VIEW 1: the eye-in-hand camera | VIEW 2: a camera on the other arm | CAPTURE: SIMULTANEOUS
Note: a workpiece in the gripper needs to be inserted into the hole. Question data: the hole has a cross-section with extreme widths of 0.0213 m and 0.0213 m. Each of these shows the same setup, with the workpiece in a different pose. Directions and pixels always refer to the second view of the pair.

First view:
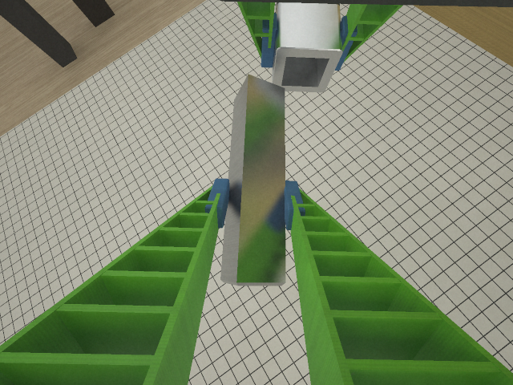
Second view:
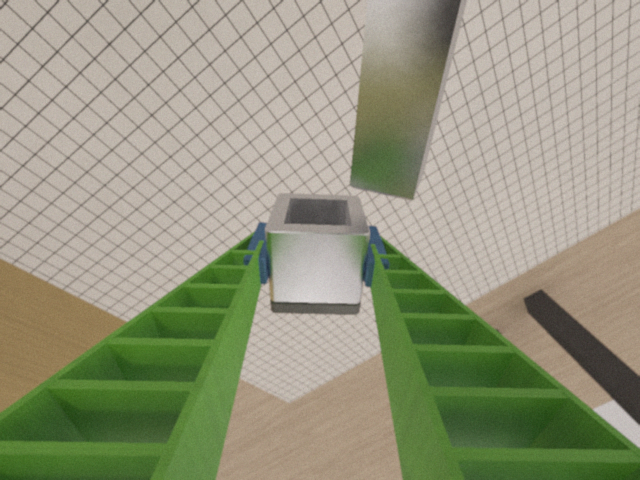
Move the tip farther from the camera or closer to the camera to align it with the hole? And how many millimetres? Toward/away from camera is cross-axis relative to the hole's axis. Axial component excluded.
9 mm closer

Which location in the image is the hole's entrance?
(318, 210)

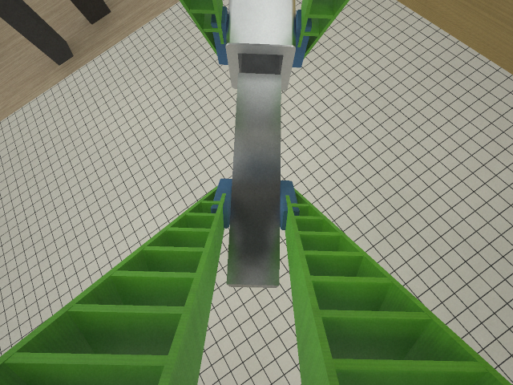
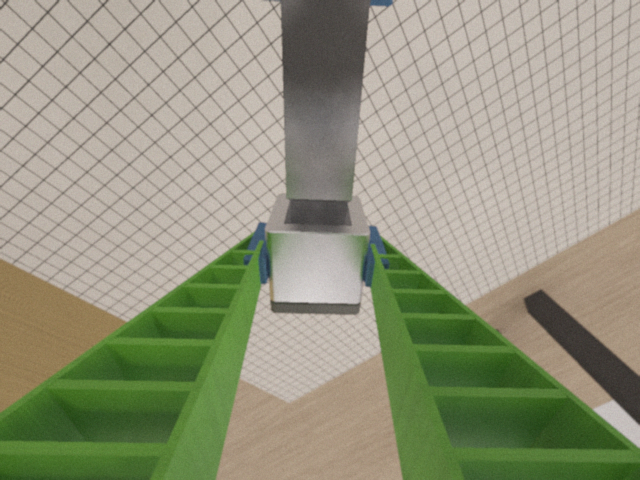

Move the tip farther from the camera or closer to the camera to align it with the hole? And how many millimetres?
5 mm closer

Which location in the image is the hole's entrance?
(318, 210)

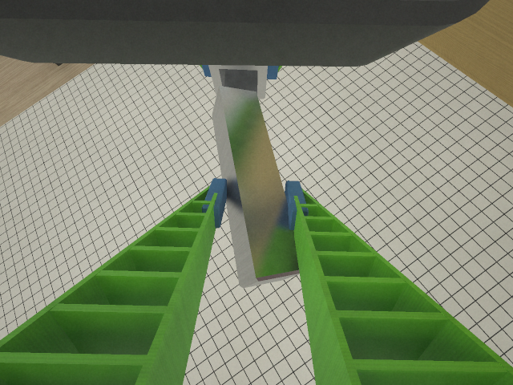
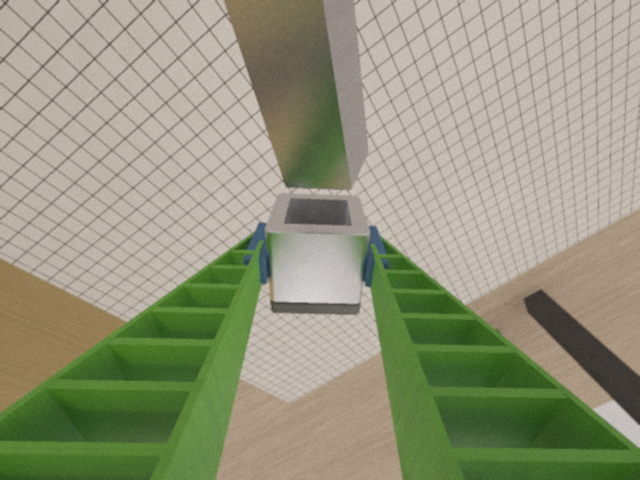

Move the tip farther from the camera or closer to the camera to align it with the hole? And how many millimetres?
1 mm farther

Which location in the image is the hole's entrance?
(318, 210)

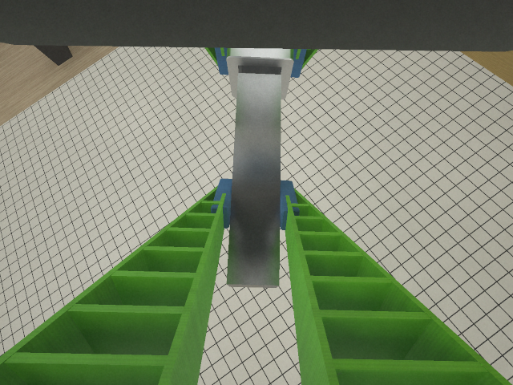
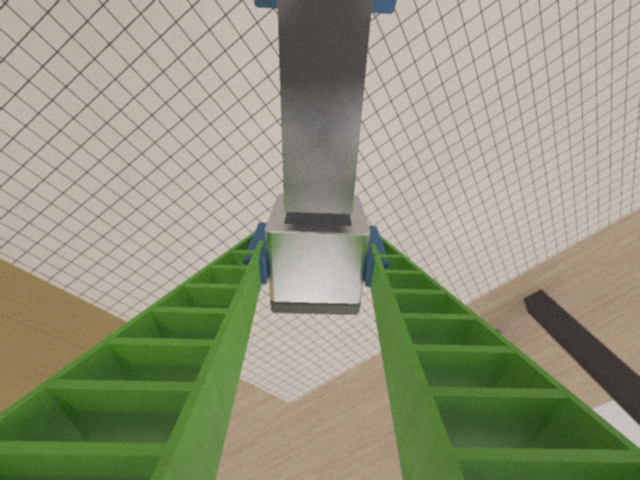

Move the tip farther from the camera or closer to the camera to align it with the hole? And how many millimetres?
0 mm

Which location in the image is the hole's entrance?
(318, 210)

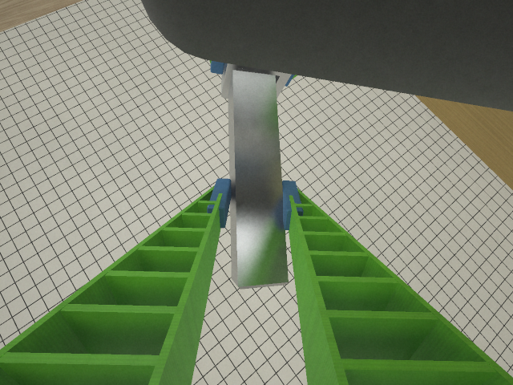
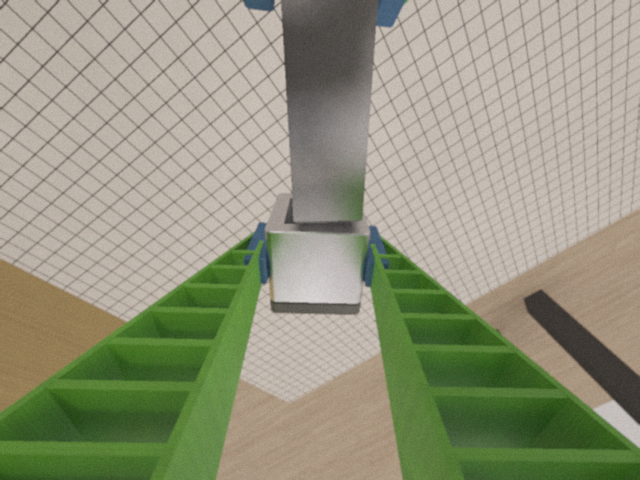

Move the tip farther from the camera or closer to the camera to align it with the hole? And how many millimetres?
2 mm farther

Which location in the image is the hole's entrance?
(318, 210)
